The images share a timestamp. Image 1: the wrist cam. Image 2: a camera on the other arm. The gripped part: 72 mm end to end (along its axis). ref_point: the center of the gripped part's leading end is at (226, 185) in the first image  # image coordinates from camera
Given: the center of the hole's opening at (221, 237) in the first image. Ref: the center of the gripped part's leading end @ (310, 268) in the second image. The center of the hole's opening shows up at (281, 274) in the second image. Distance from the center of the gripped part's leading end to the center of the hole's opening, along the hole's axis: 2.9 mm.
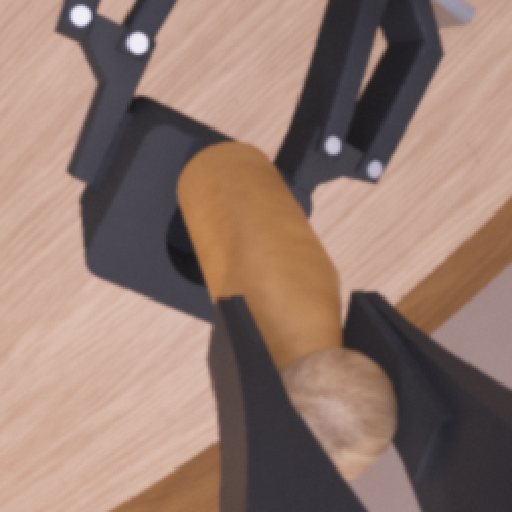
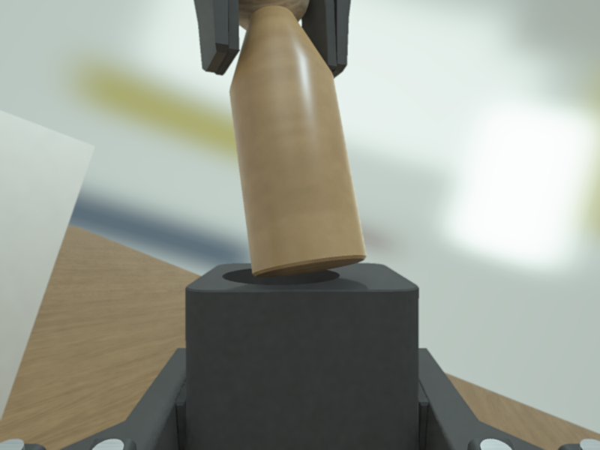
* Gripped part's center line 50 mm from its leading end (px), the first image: (304, 355)
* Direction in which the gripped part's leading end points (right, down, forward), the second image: [0.15, 0.97, -0.20]
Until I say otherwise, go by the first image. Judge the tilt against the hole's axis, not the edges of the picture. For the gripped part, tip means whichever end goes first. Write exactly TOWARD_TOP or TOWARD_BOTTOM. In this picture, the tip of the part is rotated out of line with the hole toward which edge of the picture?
TOWARD_TOP
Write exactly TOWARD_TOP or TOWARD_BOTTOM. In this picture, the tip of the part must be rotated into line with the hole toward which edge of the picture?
TOWARD_BOTTOM
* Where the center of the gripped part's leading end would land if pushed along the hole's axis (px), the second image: (310, 283)
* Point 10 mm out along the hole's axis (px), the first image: (232, 254)
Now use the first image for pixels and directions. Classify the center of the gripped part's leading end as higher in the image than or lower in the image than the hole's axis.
Higher
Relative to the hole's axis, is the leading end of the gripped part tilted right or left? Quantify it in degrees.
Left, 2°
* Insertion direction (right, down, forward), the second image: [0.00, 1.00, 0.02]
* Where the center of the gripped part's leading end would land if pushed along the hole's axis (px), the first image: (223, 181)
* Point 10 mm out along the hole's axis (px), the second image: (281, 228)
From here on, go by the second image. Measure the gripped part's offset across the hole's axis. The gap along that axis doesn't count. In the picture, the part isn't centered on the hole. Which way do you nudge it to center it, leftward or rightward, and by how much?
Leftward, 5.8 mm
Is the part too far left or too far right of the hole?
right
